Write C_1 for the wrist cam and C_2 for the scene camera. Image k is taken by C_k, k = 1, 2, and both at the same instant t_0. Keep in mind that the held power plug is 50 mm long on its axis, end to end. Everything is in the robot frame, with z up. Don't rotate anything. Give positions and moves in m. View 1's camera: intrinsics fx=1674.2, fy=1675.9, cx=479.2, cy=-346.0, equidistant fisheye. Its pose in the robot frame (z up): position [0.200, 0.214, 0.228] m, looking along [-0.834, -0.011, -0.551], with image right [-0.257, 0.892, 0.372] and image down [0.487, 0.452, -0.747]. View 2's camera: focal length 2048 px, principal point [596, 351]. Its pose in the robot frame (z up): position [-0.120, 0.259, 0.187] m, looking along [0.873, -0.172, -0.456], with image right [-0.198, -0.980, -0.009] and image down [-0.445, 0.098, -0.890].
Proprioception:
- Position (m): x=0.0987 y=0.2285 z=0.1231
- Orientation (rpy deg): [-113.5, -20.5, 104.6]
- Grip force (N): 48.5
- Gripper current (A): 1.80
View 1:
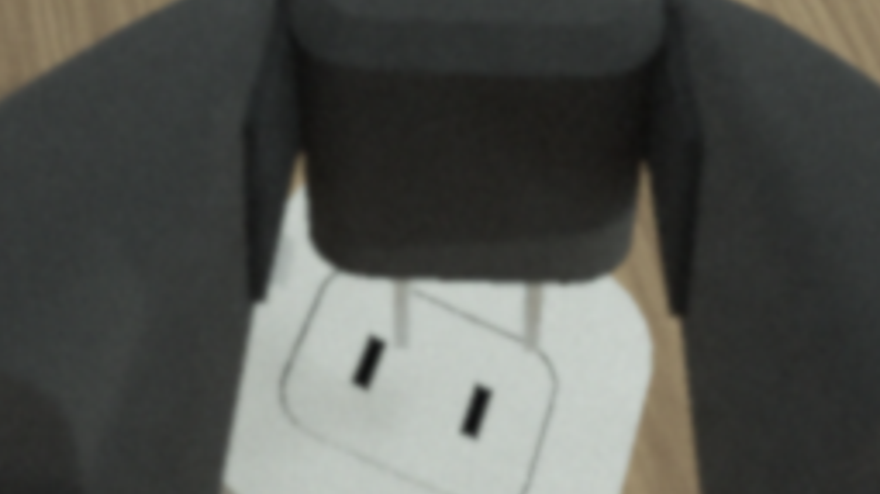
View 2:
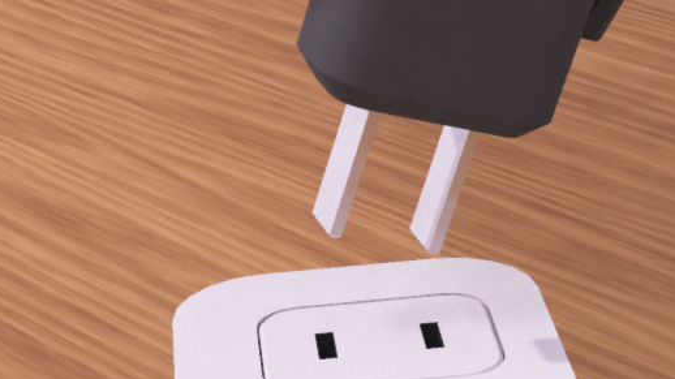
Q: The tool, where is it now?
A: x=0.0987 y=0.2285 z=0.1231
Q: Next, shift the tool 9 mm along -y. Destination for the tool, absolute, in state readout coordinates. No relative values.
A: x=0.0987 y=0.2195 z=0.1231
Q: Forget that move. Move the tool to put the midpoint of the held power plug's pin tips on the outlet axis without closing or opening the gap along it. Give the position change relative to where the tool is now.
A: x=-0.0001 y=0.0004 z=0.0000
